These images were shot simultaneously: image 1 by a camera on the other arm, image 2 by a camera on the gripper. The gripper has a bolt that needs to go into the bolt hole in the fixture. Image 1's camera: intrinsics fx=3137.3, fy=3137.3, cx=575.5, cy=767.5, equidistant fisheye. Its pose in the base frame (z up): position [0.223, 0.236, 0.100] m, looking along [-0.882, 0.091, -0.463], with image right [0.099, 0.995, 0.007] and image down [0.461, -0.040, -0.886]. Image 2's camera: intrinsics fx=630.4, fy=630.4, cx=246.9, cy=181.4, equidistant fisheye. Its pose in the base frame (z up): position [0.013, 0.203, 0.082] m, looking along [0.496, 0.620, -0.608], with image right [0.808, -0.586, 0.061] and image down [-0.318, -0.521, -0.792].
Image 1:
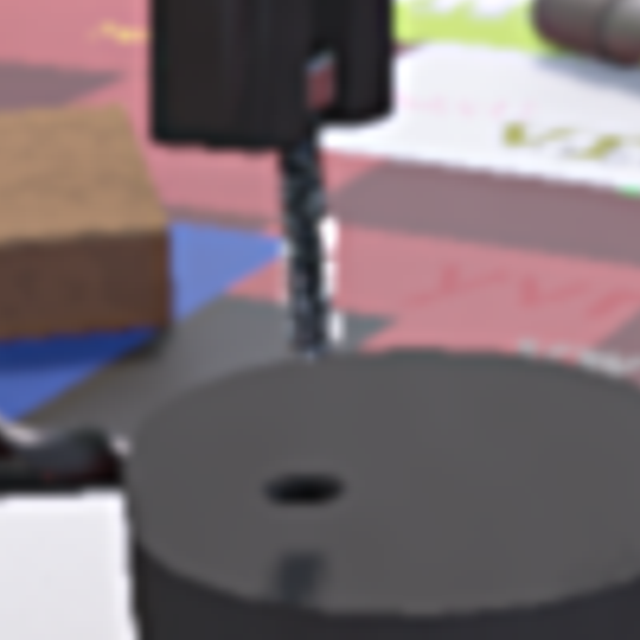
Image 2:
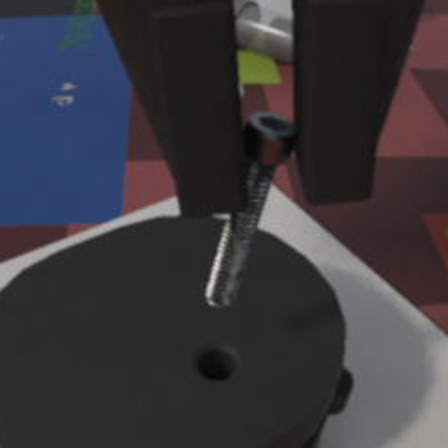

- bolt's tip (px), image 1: (313, 347)
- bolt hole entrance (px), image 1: (304, 489)
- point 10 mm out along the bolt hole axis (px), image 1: (299, 341)
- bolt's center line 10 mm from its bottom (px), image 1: (303, 207)
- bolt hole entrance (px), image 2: (217, 362)
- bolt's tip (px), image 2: (219, 298)
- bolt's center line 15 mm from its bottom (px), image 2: (256, 177)
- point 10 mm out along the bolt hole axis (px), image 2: (219, 303)
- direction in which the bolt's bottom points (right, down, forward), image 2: [-0.25, 0.82, 0.52]
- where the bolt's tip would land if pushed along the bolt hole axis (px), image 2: (216, 355)
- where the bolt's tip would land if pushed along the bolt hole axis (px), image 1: (317, 491)
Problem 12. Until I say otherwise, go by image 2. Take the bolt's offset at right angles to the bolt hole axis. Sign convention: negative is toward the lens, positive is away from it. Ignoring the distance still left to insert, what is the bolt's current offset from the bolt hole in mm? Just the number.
0.9
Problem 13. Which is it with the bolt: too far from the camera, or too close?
Too far from the camera, 0.9 mm.
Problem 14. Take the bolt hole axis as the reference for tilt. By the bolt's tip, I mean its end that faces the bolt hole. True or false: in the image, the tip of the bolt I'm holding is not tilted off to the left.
False
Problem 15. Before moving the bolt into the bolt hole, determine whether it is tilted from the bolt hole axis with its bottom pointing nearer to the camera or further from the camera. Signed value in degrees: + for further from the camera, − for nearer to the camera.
-5
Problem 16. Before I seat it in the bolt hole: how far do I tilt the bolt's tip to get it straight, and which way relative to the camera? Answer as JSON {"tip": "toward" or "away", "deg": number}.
{"tip": "away", "deg": 5}
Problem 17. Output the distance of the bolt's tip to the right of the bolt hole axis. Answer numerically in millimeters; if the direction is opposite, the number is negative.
-0.1
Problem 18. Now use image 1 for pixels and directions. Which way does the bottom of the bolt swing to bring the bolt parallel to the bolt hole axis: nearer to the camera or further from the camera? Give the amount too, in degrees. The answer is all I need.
12° nearer
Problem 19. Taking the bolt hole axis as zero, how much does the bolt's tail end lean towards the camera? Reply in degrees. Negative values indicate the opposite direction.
12
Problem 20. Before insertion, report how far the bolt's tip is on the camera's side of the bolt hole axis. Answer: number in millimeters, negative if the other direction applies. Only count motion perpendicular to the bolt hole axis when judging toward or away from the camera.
0.5
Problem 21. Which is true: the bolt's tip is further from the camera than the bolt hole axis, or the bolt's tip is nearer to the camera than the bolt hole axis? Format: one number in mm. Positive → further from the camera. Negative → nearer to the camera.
-0.5
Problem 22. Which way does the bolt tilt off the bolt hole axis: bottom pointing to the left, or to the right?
right
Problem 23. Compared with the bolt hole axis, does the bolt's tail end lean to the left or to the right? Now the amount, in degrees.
2° left
